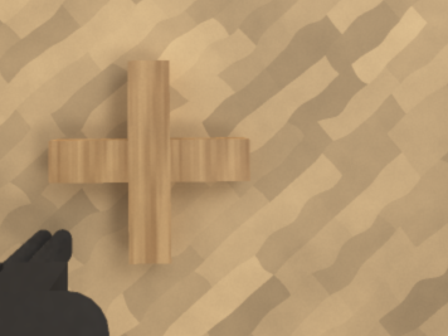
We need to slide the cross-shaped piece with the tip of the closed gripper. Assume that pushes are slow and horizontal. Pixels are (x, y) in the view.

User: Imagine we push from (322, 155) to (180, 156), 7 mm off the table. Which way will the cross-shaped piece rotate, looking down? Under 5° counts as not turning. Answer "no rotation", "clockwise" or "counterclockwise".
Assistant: no rotation
